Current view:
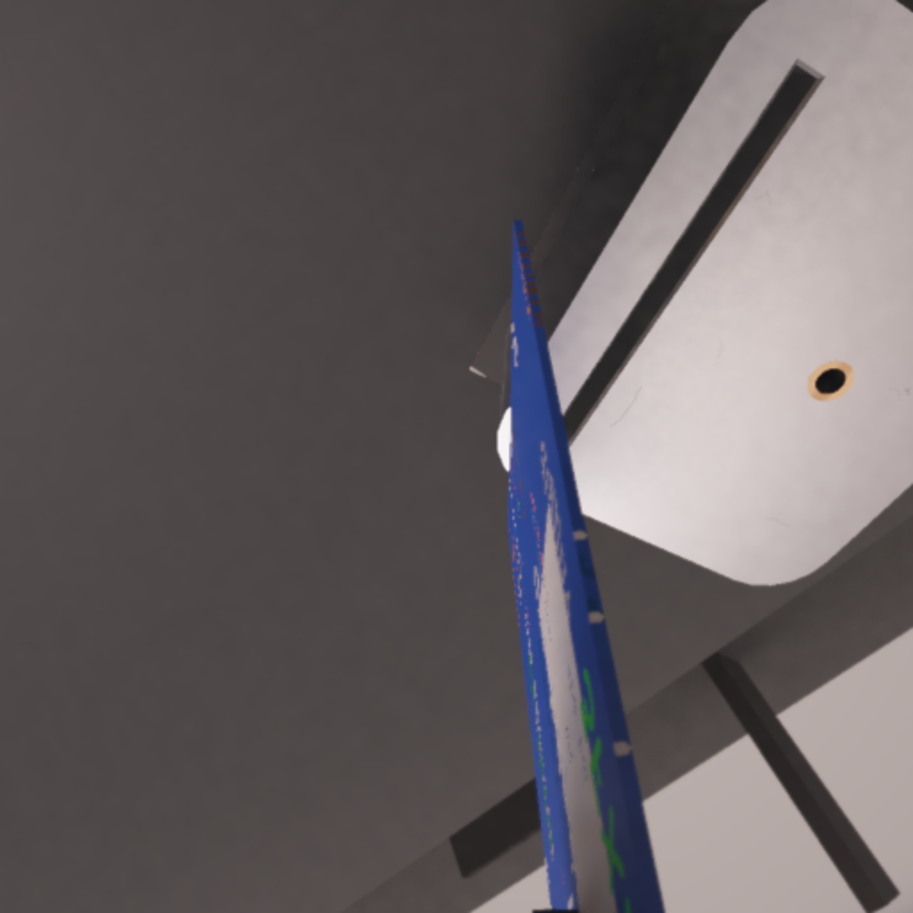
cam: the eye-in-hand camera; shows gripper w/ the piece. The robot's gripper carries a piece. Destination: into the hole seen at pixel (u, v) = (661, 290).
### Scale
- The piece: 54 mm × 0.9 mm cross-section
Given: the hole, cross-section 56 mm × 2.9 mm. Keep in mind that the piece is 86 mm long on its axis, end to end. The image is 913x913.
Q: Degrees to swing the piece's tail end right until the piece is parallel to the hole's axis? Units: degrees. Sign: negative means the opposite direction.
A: -4
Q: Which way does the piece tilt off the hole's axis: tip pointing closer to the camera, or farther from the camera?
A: Closer
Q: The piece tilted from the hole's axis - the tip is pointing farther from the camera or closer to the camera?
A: Closer
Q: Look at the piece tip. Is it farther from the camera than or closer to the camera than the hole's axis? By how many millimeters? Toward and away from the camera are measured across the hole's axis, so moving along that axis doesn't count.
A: 9.1 mm farther
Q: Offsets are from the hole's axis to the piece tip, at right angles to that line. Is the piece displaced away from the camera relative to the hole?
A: Yes
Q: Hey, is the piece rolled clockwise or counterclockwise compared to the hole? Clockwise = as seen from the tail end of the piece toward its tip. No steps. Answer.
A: Counterclockwise
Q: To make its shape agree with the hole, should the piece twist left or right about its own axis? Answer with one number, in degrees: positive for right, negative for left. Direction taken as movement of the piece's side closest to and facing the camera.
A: 27
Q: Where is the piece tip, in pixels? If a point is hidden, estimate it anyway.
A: (513, 406)
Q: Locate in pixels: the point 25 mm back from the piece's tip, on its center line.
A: (534, 558)
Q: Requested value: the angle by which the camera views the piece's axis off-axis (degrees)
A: 43
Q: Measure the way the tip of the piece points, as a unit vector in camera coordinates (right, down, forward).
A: [-0.07, -0.75, 0.66]
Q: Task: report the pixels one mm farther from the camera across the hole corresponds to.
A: 7.2
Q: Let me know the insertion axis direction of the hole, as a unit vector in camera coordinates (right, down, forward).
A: [0.05, -0.58, 0.82]
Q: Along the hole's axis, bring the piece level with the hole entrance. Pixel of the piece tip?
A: (514, 379)
